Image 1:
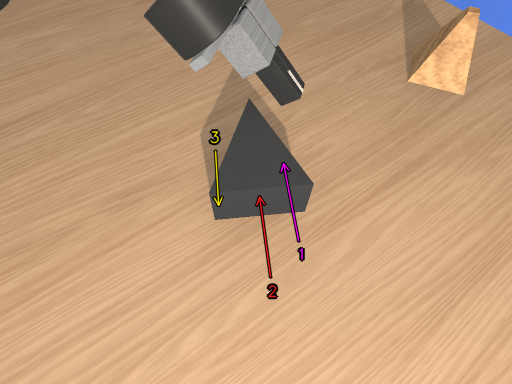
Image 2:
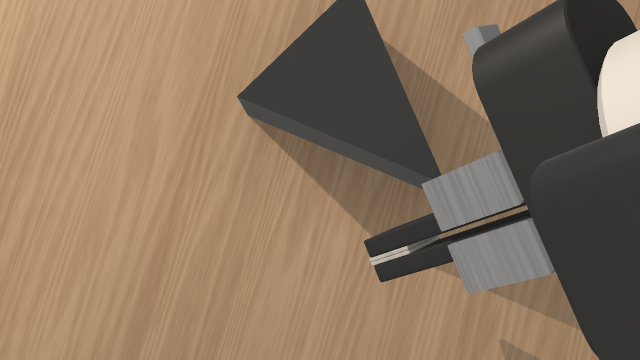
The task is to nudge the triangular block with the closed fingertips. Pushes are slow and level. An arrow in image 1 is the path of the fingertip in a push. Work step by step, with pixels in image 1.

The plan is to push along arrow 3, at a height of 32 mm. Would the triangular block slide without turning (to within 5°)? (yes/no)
Center of mass: [256, 170]
Path: [215, 151] to [218, 205]
Looking along the push, its line passes 28 mm right of the center of mass.
Pushing on the right turns it counterclockwise.
Answer: no
